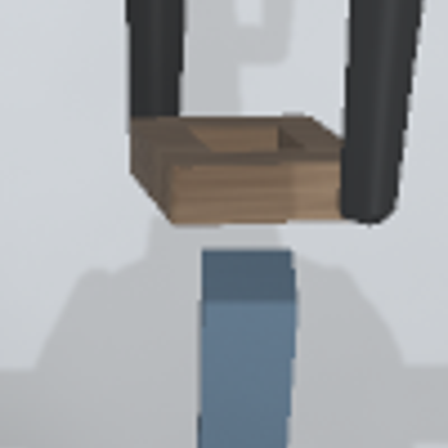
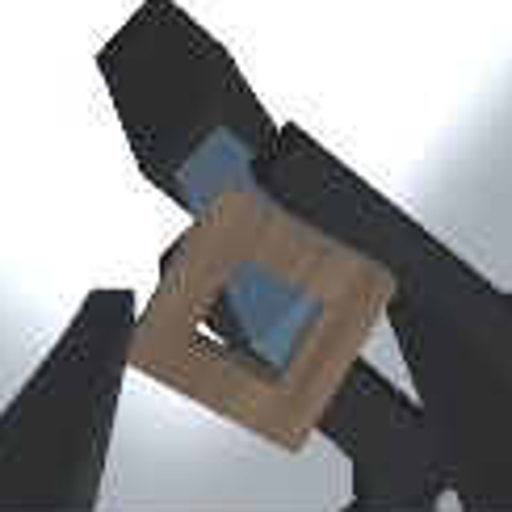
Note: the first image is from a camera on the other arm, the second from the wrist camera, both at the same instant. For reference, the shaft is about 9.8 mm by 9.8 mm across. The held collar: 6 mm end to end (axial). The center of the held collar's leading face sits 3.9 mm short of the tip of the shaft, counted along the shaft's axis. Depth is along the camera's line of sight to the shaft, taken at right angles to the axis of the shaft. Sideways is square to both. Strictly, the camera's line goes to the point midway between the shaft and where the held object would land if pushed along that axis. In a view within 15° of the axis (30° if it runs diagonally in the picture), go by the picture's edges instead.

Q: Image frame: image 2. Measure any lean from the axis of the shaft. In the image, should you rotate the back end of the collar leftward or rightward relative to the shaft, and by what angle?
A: Rightward, 4.3°

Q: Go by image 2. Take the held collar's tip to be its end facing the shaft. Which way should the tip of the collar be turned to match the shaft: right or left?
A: Left

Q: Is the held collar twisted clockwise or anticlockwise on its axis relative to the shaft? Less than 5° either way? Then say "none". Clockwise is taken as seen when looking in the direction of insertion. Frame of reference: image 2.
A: Anticlockwise

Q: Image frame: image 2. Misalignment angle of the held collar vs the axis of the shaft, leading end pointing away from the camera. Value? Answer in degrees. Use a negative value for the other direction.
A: +15.9

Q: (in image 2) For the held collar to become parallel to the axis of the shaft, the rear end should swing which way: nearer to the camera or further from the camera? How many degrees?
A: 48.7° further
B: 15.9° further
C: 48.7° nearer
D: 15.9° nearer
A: B

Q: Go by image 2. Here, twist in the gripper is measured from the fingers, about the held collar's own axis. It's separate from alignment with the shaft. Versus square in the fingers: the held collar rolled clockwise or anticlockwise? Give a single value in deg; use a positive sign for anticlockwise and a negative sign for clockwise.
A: -29.3

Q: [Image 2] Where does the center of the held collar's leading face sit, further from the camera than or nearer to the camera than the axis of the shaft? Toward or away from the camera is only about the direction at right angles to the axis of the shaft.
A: Nearer

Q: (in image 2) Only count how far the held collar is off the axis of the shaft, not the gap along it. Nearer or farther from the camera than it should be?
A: nearer

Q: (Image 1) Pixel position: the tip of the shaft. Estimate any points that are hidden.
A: (248, 275)

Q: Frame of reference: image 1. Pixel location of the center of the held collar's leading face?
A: (244, 194)

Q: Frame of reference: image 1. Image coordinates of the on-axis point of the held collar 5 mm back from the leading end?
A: (246, 150)

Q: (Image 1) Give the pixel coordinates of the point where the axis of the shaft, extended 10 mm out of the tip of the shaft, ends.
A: (252, 195)

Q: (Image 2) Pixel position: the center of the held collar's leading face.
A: (257, 308)

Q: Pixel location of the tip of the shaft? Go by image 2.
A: (312, 341)

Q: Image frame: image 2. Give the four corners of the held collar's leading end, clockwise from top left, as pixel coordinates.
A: (219, 174), (393, 271), (294, 438), (122, 345)

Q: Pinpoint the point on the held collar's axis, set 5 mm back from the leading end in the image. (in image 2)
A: (258, 319)

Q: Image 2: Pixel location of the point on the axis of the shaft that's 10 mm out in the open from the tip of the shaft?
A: (333, 383)

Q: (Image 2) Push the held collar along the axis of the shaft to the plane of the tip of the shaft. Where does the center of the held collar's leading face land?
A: (250, 293)

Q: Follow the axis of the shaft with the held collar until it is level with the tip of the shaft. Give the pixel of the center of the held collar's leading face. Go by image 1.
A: (243, 224)
